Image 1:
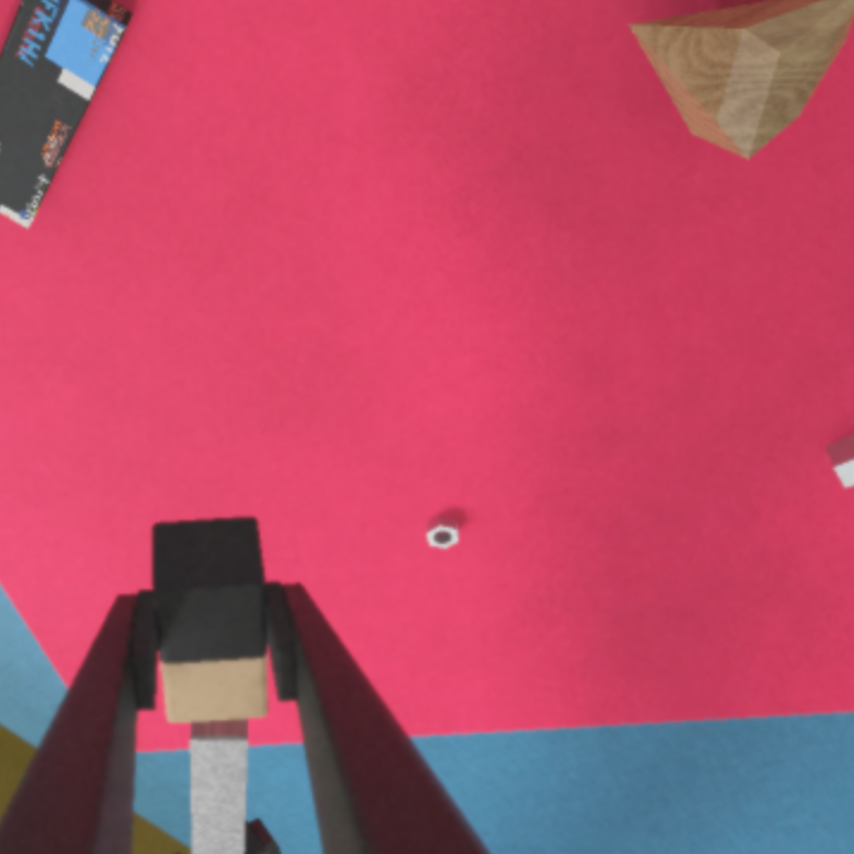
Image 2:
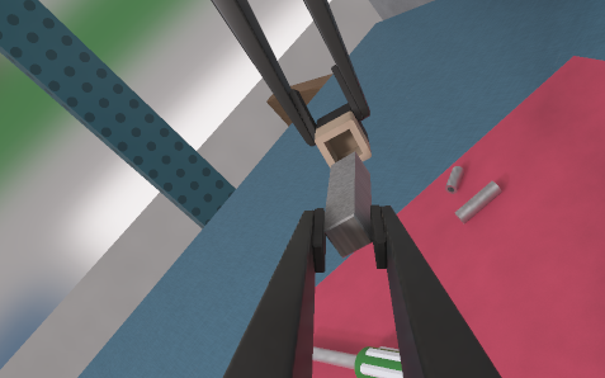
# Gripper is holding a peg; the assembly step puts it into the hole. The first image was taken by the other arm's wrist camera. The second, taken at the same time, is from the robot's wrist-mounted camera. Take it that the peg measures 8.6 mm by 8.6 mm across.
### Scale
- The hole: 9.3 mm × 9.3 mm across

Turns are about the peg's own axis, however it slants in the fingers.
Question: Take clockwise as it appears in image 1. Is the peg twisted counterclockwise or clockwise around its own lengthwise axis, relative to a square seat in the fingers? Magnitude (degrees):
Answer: clockwise, 29 degrees
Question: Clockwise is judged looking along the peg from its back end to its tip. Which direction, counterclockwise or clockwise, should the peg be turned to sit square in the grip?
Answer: clockwise
